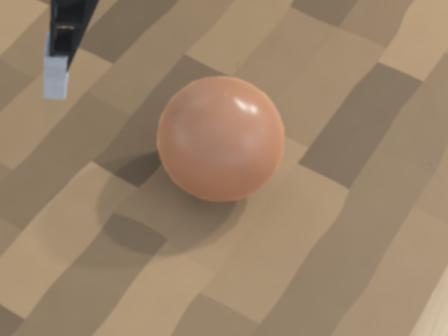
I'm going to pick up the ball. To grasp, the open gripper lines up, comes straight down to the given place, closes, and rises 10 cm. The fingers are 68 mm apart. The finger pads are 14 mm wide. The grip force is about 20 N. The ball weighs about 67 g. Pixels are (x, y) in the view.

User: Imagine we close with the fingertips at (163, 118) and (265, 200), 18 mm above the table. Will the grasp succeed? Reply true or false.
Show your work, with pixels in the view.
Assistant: Way in: clear.
The fingers overlap it by 42 mm from their tips.
Width at the pads: 59 mm
Once gripped, the pads press on it head-on.
Weight: about 67 g
Center of mass: (220, 138), 3 mm horizontally from the middle of where it's gripped
The pads can hold that.
Answer: true
